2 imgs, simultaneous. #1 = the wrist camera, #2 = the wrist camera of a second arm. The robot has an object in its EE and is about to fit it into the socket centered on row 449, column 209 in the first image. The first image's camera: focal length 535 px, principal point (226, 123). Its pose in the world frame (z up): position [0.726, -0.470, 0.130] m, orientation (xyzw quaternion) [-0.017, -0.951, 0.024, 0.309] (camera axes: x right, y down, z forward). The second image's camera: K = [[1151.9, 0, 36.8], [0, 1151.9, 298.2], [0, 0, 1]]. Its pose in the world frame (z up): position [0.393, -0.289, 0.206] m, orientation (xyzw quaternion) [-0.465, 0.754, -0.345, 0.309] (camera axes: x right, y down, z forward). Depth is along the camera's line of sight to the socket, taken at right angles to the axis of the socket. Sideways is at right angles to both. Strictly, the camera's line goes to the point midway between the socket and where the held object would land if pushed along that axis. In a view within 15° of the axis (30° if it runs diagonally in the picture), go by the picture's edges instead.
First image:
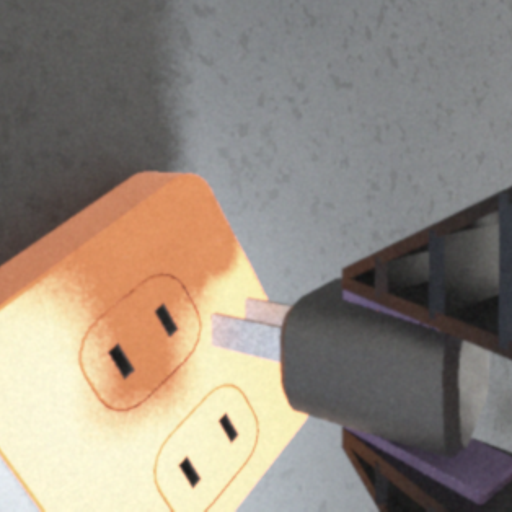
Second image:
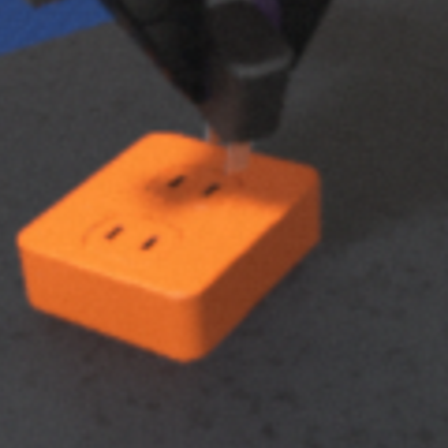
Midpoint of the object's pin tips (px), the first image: (229, 319)
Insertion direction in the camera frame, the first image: [-0.59, 0.06, 0.81]
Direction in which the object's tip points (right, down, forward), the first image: [-0.83, 0.03, 0.56]
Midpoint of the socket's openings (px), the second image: (131, 237)
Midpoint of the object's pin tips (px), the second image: (225, 156)
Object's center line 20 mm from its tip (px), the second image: (232, 107)
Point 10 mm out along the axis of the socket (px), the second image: (128, 208)
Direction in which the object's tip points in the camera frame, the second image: [0.03, 0.59, 0.81]
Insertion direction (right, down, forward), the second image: [0.14, 0.81, 0.57]
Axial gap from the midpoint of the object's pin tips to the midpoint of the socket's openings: 14.4 mm
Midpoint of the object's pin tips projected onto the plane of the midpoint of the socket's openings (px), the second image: (228, 198)
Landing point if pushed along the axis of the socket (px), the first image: (192, 304)

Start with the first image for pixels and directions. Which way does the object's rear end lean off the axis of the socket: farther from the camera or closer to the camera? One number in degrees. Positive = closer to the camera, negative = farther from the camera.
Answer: -17

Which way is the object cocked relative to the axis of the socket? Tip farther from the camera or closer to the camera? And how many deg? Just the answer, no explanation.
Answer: 17° closer

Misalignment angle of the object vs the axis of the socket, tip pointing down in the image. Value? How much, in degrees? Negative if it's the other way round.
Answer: 11

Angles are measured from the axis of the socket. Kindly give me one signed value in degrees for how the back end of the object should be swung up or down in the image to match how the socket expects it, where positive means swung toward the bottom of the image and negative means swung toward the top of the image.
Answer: +11°

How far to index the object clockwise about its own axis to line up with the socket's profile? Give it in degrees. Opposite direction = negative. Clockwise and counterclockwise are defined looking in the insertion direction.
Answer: -30

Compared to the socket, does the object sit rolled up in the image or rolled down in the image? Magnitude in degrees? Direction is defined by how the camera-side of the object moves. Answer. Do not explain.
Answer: 30° up

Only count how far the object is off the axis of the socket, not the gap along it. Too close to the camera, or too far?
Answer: Too close.

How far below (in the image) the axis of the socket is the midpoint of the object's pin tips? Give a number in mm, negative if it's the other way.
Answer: -24.6

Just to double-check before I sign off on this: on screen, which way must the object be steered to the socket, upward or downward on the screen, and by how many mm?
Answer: Downward, 24.6 mm

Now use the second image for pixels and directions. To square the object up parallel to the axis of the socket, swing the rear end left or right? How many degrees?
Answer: 7° left
